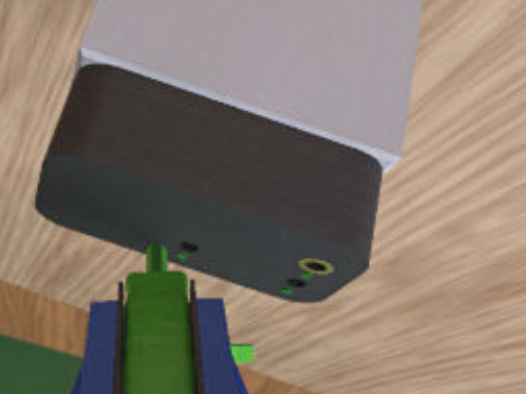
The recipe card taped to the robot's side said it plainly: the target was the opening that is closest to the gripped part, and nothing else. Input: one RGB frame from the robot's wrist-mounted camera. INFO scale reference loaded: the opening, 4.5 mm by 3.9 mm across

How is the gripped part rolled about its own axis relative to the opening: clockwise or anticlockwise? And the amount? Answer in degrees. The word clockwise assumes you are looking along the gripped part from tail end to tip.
Unclear from this view: somewhere between 5° clockwise and 41° anticlockwise. I'd look again from closer, or from another side.
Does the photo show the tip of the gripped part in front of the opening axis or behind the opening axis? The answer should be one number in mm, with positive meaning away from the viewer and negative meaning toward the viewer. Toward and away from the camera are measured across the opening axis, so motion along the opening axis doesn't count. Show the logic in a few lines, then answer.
Tip at (156, 250), opening at (188, 247)
Gap along the axis ≈ 1.8 mm
Pushed straight in, it lands at (158, 241)
Its miss has a component of 2.9 px away from the viewer
Scale that way ≈ 2.0 px/mm
Offset = 2.9 / 2.0 = 1.4 mm
Final answer: +1.4
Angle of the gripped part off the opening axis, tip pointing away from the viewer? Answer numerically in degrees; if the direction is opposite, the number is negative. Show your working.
If it were straight, the gripped part would be seen about 69° from end-on
It's seen about 33° from end-on
Its tail end leans 69 - 33 = 36° toward the viewer, so its tip points away from the viewer
Final answer: +36
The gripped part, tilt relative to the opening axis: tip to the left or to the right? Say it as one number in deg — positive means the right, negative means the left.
-10
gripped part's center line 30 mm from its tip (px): (158, 355)
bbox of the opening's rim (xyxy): [177, 241, 198, 252]
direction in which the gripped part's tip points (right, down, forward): [-0.01, -0.45, 0.89]
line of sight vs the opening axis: 68°
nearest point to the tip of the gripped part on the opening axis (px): (185, 255)
